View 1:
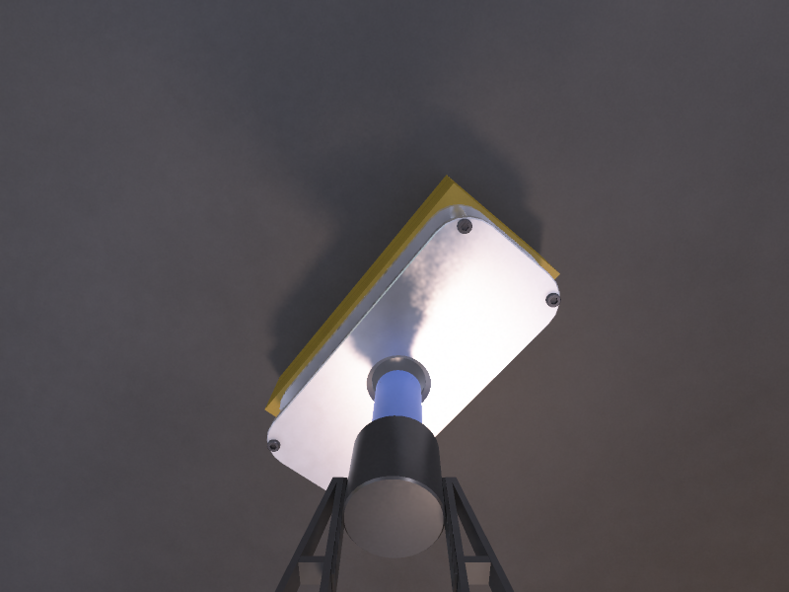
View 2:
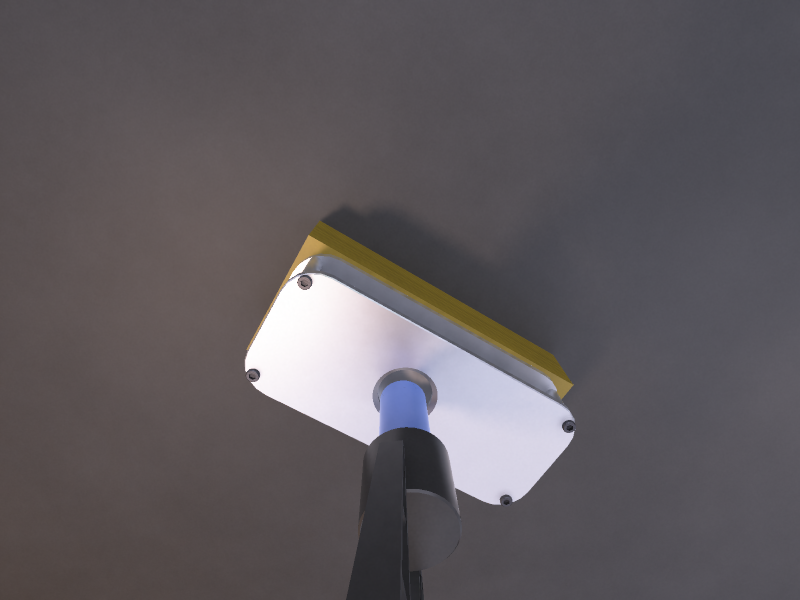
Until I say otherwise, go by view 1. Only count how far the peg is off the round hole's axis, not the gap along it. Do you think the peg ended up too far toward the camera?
No

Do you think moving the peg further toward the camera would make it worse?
No

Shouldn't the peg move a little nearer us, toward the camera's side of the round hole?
Yes
